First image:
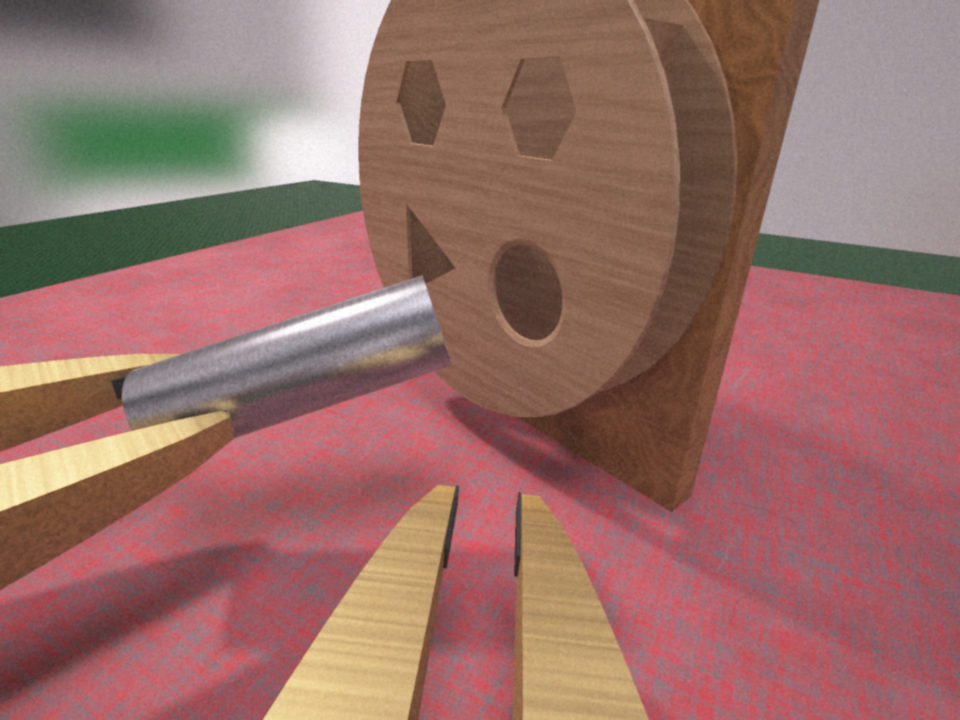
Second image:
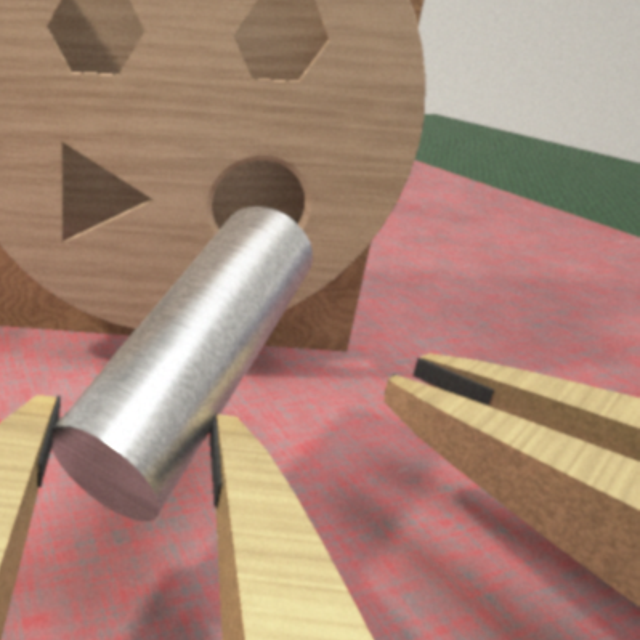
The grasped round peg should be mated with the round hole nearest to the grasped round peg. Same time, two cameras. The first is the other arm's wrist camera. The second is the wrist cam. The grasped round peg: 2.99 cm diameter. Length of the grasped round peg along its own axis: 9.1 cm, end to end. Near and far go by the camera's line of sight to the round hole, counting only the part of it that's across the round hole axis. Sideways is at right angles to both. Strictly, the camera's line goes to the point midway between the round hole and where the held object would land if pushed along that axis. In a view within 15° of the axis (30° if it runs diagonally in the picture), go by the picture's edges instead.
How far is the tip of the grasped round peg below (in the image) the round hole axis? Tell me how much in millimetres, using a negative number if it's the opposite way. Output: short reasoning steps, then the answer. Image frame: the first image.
Leading end at [437, 320], round hole at [523, 294]
Gap along the axis ≈ 36.2 mm
Pushed straight in, it lands at [520, 298]
Its miss has a component of 2.5 px toward the bottom of the picture
Scale that way ≈ 2.84 px/mm
Offset = 2.5 / 2.84 = 0.9 mm
Final answer: 0.9
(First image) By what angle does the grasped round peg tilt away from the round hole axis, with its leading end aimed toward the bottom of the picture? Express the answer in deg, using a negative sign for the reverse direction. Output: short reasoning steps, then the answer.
Leading end at [437, 320]
50 mm back along its center line: [285, 371]
If it were straight, that would be at [282, 363]
The difference has a component of 9.1 px toward the bottom of the picture
At about 3.51 px/mm, that's 9.1 / 3.51 = 2.6 mm
Its tail end leans asin(2.6 / 50) = 3° that way, so its leading end points toward the top of the picture
Final answer: -3
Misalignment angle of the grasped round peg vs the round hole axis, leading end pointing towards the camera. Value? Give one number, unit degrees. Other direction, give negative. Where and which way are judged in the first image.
34
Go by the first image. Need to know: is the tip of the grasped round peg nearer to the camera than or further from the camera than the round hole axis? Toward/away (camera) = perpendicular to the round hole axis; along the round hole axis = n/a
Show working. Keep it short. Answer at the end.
The first image: leading end at [437, 320], round hole at [523, 294]
The second image: leading end at [266, 247], round hole at [258, 206]
Let g be the gap along the axis, d the offset away from the first image's camera, and s the offset downward in the first image
s ≈ 0.9 mm
In the first image it looks 28.3 mm out along the axis: 0.74 g + 0.68 d = 28.3
In the second image it looks -2.5 mm across the axis (right is positive): -1.0 d - 0.02 s = -2.5
Solving: g = 36.0 mm, d = 2.5 mm
Final answer: Further
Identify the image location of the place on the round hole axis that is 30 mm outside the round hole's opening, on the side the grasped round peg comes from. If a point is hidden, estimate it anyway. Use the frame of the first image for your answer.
[456, 312]
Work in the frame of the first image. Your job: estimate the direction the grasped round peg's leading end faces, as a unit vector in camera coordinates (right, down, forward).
[0.95, -0.32, 0.04]
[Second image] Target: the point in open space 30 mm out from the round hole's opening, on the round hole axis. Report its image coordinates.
[270, 235]
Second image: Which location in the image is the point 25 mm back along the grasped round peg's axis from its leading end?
[232, 294]
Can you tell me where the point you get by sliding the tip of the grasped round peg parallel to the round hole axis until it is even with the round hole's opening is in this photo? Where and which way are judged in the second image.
[253, 210]
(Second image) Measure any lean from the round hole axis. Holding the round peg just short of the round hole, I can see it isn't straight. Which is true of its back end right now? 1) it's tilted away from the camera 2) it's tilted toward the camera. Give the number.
1
